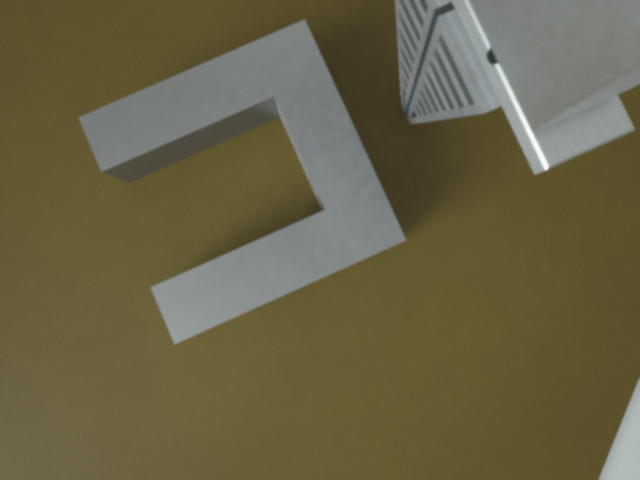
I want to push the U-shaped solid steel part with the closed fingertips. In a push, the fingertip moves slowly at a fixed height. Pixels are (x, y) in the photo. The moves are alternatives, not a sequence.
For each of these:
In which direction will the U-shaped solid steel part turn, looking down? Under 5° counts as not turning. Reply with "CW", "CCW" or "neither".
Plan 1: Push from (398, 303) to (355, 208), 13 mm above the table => CCW
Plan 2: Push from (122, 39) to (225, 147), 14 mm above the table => neither
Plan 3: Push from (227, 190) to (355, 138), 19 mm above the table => neither
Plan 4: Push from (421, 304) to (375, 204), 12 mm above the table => CCW
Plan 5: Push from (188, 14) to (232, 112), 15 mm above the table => neither
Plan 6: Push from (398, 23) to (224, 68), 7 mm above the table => CCW
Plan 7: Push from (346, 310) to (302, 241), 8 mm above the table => neither
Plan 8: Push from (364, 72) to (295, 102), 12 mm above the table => CCW
